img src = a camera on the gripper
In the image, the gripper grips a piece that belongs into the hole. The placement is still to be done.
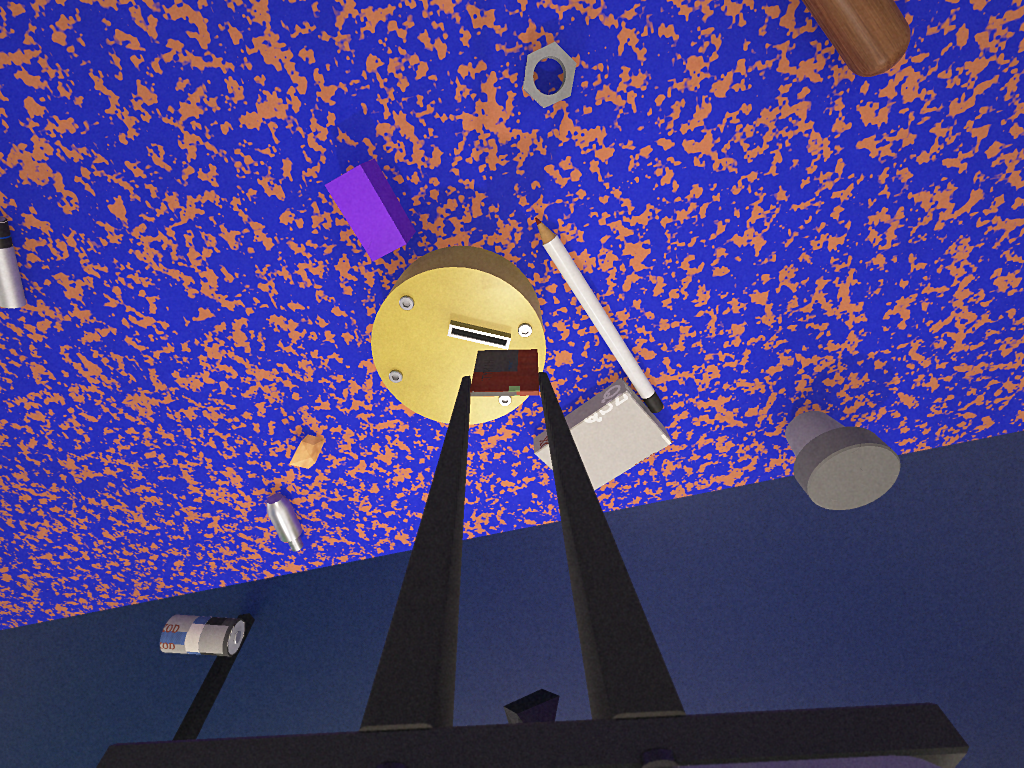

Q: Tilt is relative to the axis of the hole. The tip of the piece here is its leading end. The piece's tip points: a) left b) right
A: b
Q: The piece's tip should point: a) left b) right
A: a
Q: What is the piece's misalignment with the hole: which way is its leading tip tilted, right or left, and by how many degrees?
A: Right, 2 degrees
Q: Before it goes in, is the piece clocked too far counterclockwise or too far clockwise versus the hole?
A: counterclockwise
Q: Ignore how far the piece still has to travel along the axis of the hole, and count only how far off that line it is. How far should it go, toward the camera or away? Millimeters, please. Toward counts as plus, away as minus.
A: -3.9 mm
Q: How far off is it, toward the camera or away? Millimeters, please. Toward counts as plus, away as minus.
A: +3.9 mm
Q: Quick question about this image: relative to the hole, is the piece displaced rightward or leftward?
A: It's displaced rightward.
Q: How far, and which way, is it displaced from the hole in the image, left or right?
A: 12.4 mm right
